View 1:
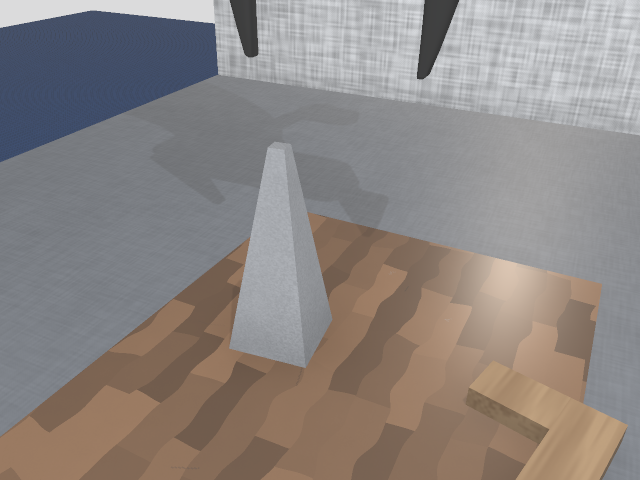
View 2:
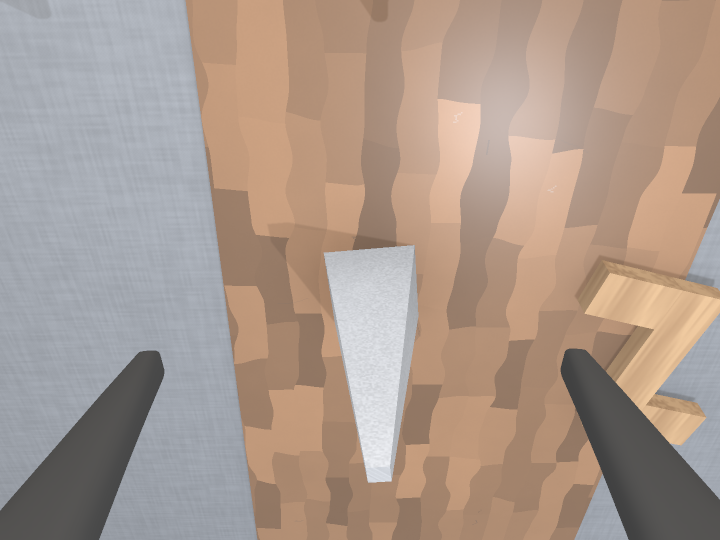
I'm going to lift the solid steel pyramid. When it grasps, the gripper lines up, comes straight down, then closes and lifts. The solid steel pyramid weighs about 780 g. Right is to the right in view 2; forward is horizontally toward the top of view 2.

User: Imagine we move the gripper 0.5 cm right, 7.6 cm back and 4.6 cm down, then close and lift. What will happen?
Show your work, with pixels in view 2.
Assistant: Open fingertips: (246, 421) and (504, 420)
Their height above the table: 9.1 cm
Way in: clear.
The fingers overlap it by 2.4 cm from their tips.
Width at the pads: 1.6 cm
Once gripped, the pads press on it about 10° from head-on.
Weight: about 780 g
Center of mass: (374, 329), 0.1 cm horizontally from the middle of where it's gripped
The pads can hold that.
Answer: It's held firmly, and lifts cleanly.

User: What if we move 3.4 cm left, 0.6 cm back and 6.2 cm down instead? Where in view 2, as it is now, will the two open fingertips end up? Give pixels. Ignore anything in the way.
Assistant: (118, 251) and (410, 249)

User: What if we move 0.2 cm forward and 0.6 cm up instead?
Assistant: (153, 372) and (571, 370)

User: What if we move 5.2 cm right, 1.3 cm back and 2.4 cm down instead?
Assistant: (365, 338) and (704, 337)

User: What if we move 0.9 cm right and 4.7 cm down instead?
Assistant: (232, 260) and (549, 258)

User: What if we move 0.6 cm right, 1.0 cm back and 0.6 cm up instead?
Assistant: (188, 408) and (586, 406)

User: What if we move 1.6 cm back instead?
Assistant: (173, 405) and (550, 403)

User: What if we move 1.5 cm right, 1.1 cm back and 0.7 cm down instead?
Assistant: (232, 372) and (602, 370)

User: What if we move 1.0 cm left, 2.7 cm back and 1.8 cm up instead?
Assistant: (125, 486) and (523, 485)
